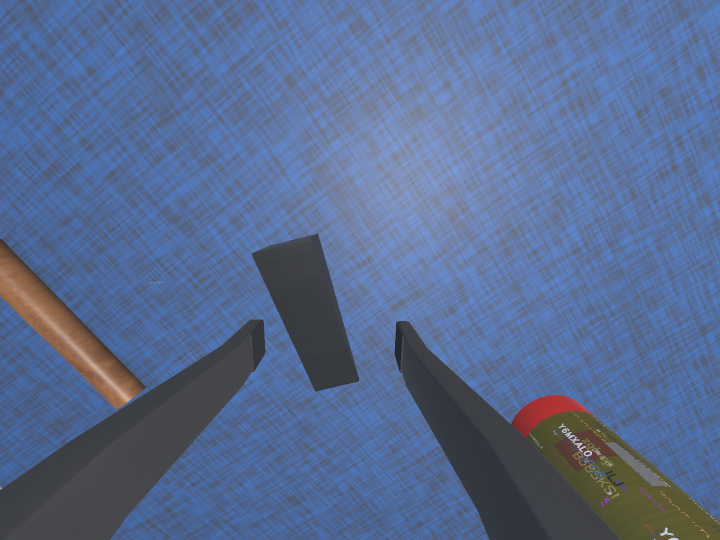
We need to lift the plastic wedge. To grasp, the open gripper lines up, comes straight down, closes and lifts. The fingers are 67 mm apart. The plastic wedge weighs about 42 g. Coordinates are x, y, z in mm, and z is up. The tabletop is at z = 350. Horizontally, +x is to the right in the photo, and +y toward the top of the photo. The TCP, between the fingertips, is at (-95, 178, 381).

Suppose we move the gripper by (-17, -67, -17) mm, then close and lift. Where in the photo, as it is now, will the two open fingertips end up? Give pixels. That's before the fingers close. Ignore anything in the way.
(254, 422) and (361, 422)

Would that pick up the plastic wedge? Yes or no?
No
